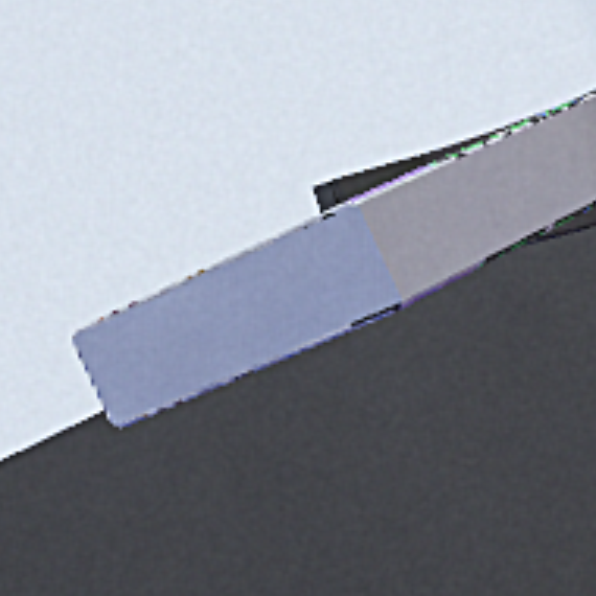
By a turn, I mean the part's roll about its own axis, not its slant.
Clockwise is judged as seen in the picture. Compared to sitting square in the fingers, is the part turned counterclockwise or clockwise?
Counterclockwise

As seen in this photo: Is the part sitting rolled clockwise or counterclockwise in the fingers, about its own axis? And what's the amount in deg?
4.0° counterclockwise

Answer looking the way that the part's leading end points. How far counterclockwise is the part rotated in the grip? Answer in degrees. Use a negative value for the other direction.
-4.0

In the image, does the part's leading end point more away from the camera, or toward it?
Toward
